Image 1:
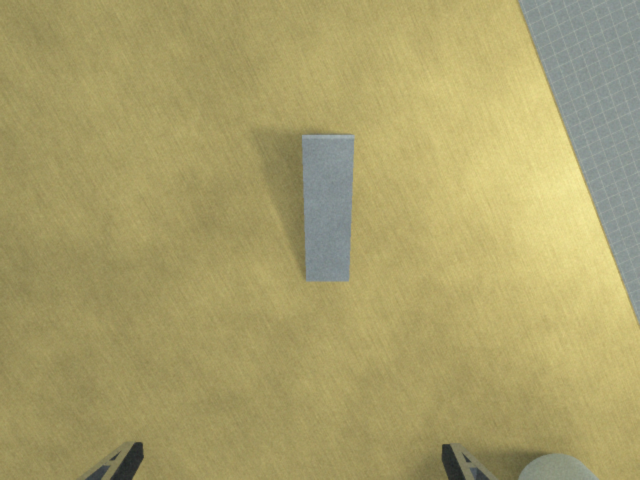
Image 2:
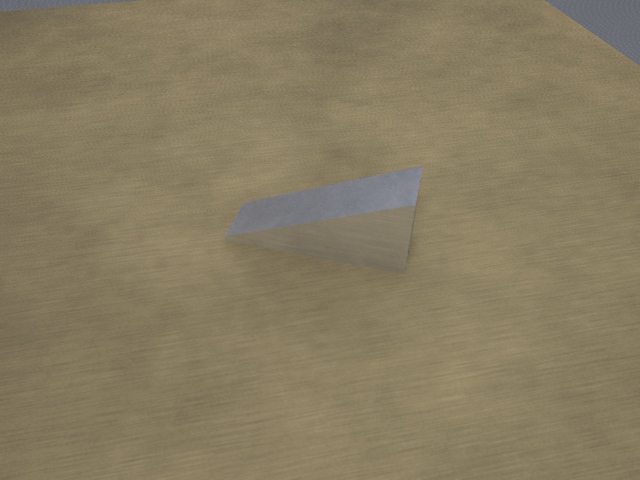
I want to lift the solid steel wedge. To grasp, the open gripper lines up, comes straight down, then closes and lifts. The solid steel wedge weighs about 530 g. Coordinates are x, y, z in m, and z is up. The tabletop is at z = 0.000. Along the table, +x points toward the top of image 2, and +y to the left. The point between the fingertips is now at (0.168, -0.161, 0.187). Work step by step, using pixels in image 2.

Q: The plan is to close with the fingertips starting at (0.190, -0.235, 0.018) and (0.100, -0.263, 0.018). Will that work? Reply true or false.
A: Open fingertips: (372, 157) and (450, 276)
Their height above the table: 0.018 m
Way in: clear.
The fingers overlap it by 0.027 m from their tips.
They meet a corner or a slope.
That's too steep for friction to hold.
Answer: false
